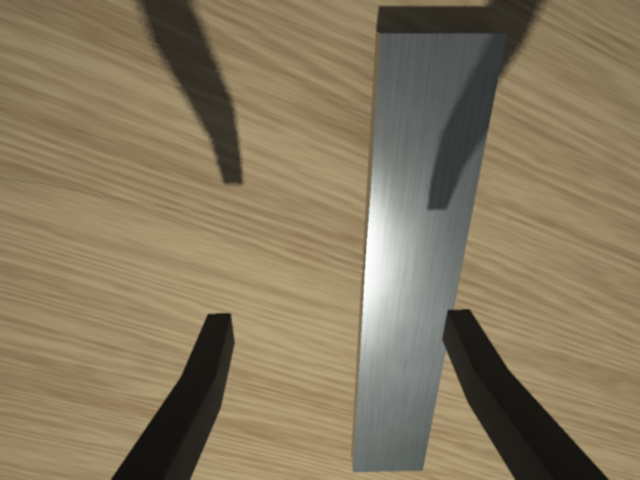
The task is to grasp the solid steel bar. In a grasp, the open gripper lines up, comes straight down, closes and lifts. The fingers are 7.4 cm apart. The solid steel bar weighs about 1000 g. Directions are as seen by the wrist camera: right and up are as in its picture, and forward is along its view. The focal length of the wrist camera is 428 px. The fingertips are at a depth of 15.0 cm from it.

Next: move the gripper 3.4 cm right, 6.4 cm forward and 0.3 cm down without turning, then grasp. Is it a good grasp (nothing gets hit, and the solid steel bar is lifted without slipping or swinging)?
Yes

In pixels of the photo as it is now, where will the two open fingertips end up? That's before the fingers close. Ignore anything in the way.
(326, 307) and (473, 304)

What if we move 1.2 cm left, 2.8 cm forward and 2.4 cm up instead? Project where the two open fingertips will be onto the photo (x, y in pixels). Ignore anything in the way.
(218, 256) and (396, 254)

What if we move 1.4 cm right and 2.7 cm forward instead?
(280, 315) and (459, 312)

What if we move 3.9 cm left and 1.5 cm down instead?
(120, 370) and (332, 366)

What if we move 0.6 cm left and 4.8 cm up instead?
(215, 189) and (426, 187)

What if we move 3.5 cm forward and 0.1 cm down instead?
(249, 314) and (420, 311)

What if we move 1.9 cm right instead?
(287, 329) and (498, 325)

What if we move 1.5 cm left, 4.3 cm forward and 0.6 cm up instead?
(218, 296) and (382, 293)
